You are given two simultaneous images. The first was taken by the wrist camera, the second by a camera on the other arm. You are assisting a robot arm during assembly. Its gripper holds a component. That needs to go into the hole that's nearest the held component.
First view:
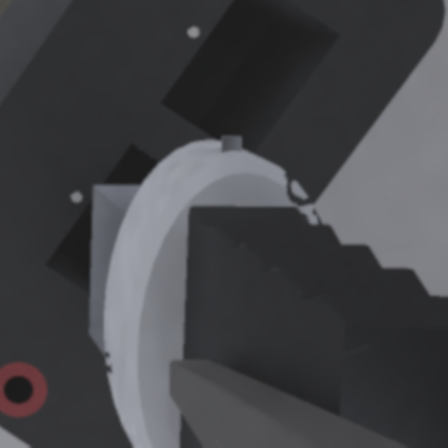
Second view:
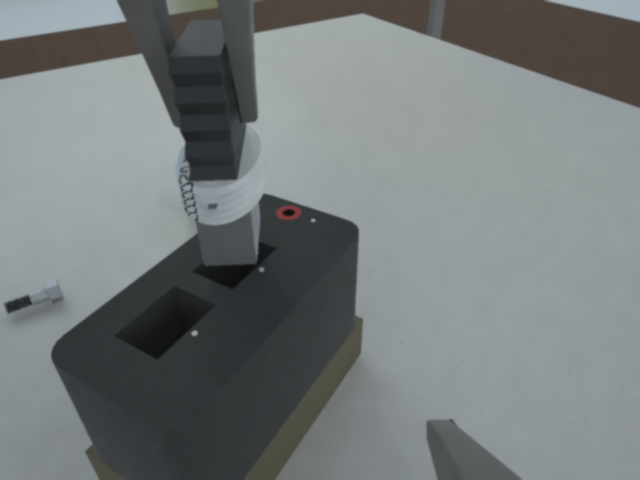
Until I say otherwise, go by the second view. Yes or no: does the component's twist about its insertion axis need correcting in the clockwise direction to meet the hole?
Yes
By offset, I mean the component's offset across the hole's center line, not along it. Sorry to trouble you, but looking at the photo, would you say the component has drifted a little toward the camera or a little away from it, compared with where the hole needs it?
away
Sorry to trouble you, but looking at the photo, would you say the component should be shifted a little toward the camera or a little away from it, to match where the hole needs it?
toward
